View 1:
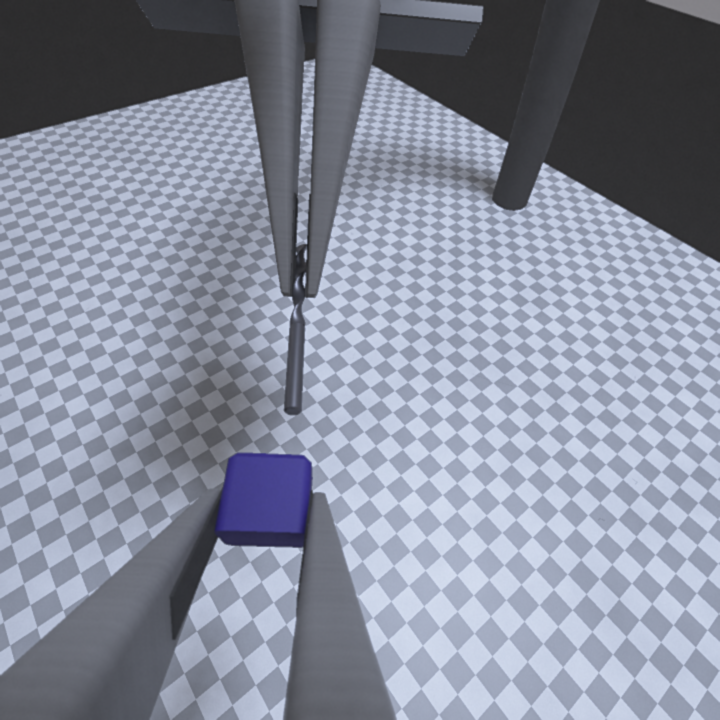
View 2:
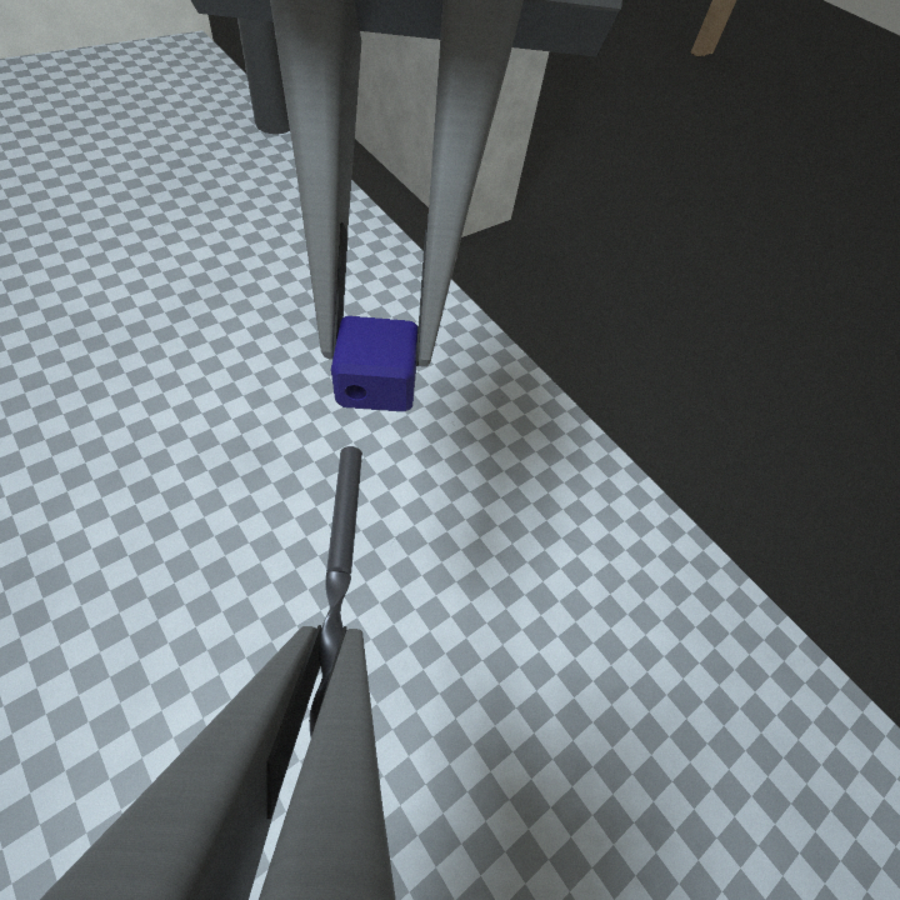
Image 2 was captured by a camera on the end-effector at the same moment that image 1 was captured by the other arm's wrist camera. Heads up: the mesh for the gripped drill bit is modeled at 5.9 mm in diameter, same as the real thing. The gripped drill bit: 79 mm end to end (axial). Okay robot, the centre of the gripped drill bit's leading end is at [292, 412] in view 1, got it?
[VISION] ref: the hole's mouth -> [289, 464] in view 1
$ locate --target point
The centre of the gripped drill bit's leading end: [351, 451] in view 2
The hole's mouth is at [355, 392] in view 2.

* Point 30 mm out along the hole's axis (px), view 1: [298, 378]
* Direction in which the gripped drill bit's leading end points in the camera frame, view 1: [0.04, 0.83, -0.56]
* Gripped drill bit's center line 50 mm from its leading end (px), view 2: [332, 635]
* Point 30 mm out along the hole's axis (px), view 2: [340, 480]
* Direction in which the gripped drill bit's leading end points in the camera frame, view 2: [-0.02, -0.82, 0.57]
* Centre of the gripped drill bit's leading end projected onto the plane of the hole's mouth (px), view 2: [360, 399]
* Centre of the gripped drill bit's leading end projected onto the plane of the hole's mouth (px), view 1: [286, 467]
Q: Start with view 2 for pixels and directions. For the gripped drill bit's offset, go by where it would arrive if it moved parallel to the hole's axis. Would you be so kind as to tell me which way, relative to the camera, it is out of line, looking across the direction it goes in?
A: Away from the camera
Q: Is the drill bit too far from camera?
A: Yes
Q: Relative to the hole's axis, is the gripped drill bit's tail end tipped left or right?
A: Right
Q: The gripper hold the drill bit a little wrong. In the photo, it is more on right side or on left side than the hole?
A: Right side
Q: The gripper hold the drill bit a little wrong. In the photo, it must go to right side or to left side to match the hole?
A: Left side
